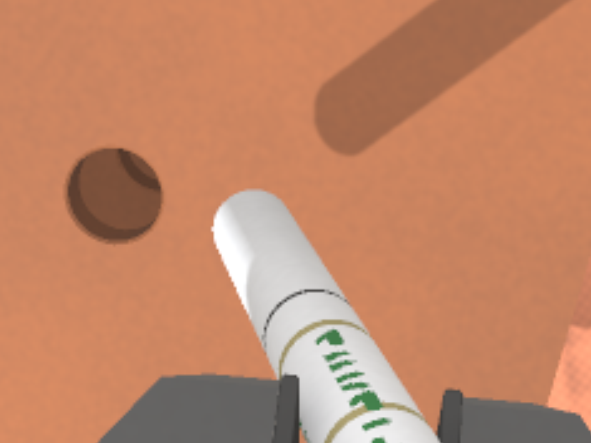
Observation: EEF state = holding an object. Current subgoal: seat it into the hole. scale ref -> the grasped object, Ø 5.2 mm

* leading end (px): (252, 227)
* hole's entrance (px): (114, 195)
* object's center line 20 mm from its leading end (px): (302, 319)
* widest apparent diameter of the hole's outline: 96 px
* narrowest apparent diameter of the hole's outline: 90 px
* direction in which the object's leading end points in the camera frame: [-0.23, -0.33, 0.91]
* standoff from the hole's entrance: 0.83 cm
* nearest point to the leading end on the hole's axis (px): (88, 221)
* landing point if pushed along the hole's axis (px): (266, 201)
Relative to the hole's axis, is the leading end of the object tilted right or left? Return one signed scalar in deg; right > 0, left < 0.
-15
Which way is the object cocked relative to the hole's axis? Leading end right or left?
left
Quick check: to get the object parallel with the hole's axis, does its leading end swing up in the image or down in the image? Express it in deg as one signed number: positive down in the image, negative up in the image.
2
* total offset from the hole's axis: 1.08 cm
